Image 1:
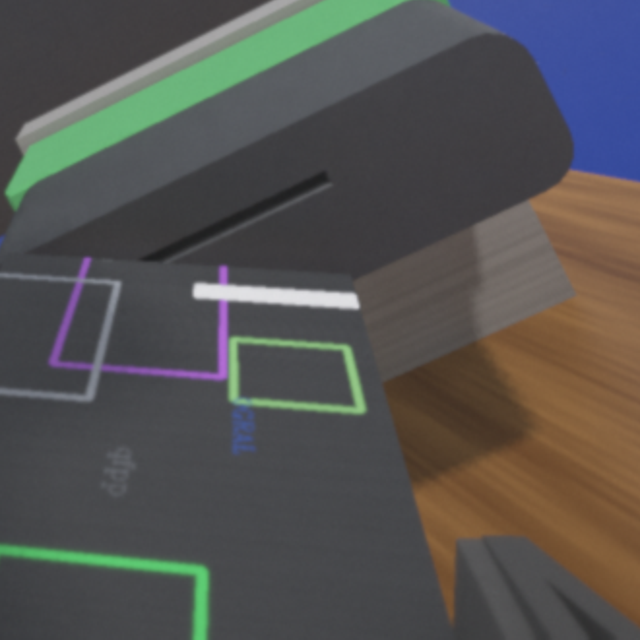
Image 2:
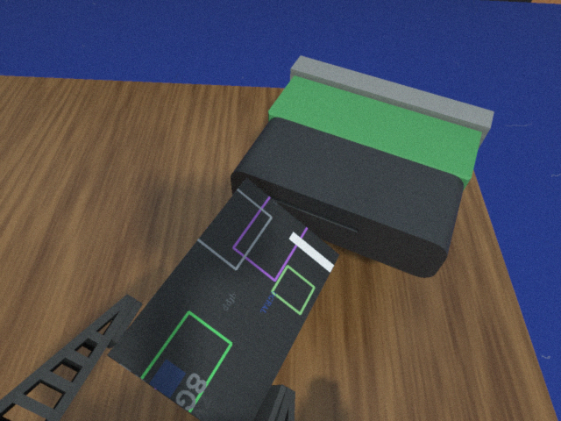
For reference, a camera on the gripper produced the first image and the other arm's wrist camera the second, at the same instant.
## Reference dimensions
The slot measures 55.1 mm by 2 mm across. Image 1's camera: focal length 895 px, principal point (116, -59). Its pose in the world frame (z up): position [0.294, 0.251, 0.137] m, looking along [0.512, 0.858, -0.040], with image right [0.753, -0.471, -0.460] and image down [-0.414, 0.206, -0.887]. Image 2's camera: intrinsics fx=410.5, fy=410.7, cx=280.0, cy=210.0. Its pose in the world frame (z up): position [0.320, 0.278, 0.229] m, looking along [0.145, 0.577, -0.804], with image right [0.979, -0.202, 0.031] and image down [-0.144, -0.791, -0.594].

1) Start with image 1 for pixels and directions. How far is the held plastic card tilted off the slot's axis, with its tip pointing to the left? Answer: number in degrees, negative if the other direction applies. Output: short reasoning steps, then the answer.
Tip at (175, 265)
50 mm back along its center line: (148, 491)
If it were straight, that would be at (176, 478)
The difference has a component of 28.4 px to the left
At about 9.74 px/mm, that's 28.4 / 9.74 = 2.9 mm
Its rear end leans asin(2.9 / 50) = 3° that way, so its tip points to the right
Answer: -3

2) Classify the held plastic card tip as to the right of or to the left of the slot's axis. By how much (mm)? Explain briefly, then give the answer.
Tip at (175, 265), slot at (175, 250)
Gap along the axis ≈ 5.4 mm
Pushed straight in, it lands at (175, 251)
Its miss has a component of 0.1 px to the right
Scale that way ≈ 6.1 px/mm
Offset = 0.1 / 6.1 = 0.0 mm
Answer: 0.0 mm

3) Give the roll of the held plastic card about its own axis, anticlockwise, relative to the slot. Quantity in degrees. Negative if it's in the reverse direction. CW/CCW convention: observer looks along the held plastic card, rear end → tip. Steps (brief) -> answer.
Across its tip, its midline runs from (17, 255) to (341, 276)
Matched to the slot, that would run from (35, 327) to (323, 200)
So it's rolled about 28° clockwise
Answer: -28

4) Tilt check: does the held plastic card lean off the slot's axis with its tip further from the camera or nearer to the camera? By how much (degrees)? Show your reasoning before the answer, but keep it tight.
Tip at (175, 265)
50 mm back along its center line: (148, 491)
If it were straight, that would be at (176, 478)
The difference has a component of 13.8 px further from the camera
At about 9.24 px/mm, that's 13.8 / 9.24 = 1.5 mm
Its rear end leans asin(1.5 / 50) = 2° that way, so its tip points nearer to the camera
Answer: Nearer, 2°

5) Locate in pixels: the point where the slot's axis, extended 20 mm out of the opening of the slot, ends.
(175, 309)

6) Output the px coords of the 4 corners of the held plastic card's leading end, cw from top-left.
(17, 252), (341, 273), (341, 278), (17, 258)

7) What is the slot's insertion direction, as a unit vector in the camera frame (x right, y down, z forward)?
[0.06, -0.08, 0.99]

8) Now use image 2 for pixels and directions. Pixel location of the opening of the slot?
(298, 208)

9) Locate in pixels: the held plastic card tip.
(293, 217)

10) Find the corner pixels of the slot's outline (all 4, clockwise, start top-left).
(244, 186), (356, 228), (356, 231), (244, 189)

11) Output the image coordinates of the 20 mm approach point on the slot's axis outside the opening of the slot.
(280, 242)

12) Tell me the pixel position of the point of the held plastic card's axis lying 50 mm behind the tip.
(233, 311)

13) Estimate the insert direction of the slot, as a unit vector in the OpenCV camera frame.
[0.41, -0.72, 0.55]

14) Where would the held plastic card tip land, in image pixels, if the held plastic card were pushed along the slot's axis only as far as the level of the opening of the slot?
(298, 208)

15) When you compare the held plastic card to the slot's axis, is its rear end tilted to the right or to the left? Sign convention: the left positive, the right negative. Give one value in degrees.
4
